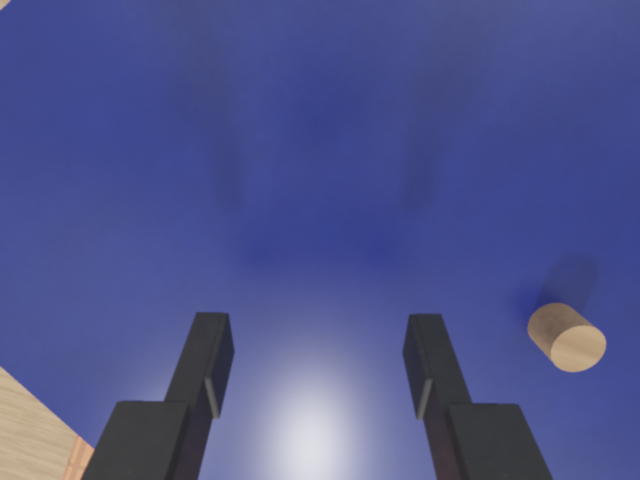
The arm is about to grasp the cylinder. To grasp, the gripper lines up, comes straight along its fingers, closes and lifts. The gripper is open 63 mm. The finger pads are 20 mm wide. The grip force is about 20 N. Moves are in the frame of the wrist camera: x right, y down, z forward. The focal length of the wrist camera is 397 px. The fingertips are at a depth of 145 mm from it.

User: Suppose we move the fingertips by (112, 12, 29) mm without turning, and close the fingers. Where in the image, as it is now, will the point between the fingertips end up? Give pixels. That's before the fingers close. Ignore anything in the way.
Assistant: (574, 345)

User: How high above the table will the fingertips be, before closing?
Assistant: 15 mm

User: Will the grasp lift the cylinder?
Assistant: Yes

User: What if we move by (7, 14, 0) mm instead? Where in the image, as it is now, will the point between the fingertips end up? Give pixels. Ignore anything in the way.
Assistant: (339, 370)

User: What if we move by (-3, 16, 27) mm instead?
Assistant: (311, 354)

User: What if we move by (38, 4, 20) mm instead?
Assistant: (410, 332)

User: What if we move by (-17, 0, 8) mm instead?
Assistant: (275, 328)

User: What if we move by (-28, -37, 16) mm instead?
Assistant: (248, 232)

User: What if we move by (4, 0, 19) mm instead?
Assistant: (327, 320)
